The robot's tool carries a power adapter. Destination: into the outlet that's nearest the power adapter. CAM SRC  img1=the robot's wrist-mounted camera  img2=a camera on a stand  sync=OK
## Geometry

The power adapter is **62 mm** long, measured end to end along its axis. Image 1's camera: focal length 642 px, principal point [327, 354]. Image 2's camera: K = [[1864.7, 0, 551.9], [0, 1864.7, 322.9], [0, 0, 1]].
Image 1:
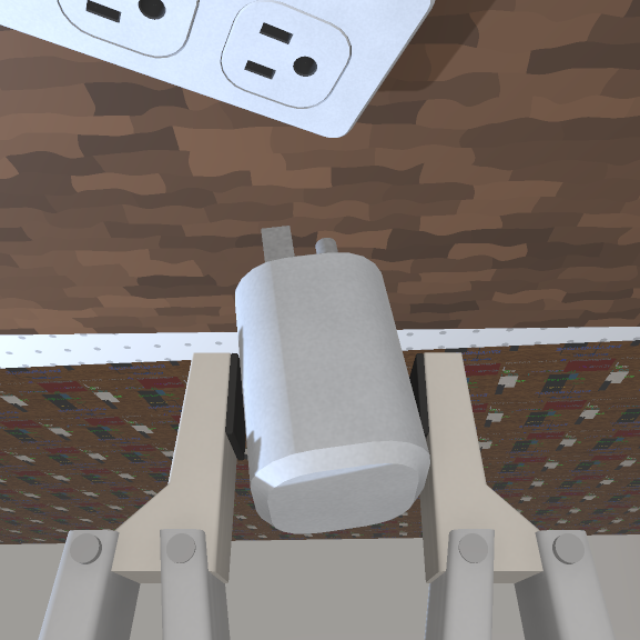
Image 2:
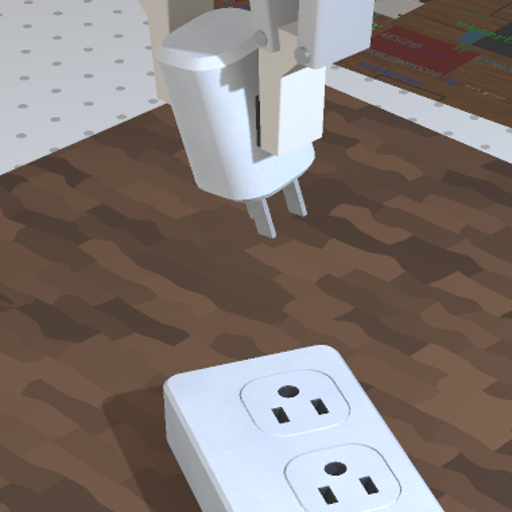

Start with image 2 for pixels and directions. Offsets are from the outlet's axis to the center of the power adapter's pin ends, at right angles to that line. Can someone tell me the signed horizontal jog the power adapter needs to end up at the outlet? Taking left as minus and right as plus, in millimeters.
+6 mm
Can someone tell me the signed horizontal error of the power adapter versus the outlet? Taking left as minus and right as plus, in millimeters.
-6 mm
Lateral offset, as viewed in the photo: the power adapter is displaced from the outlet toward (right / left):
Left
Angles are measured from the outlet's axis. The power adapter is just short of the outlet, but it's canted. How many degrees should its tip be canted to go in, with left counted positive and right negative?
+13°
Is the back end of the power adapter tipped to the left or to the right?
left
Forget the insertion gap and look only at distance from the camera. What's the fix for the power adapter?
Move it toward the camera.
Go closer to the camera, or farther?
Closer.
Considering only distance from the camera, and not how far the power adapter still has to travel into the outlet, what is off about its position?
It is too far from the camera
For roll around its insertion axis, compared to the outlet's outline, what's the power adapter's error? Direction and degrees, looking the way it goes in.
Counterclockwise 25°
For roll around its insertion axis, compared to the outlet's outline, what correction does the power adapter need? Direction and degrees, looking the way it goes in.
Clockwise 25°
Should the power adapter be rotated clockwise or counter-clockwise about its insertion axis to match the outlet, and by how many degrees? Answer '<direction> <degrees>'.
clockwise 25
